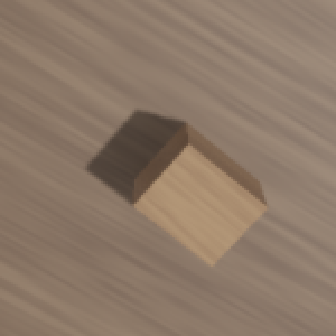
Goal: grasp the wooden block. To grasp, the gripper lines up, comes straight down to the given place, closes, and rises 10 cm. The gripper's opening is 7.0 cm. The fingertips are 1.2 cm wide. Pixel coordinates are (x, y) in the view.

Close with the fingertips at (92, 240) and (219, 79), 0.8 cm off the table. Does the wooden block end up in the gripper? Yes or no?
Yes
